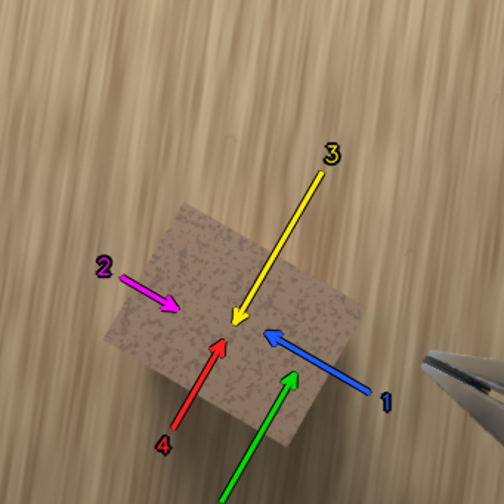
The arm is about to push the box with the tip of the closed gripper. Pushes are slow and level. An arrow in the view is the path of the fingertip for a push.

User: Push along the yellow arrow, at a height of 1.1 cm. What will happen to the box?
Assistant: It slides along with almost no turn.
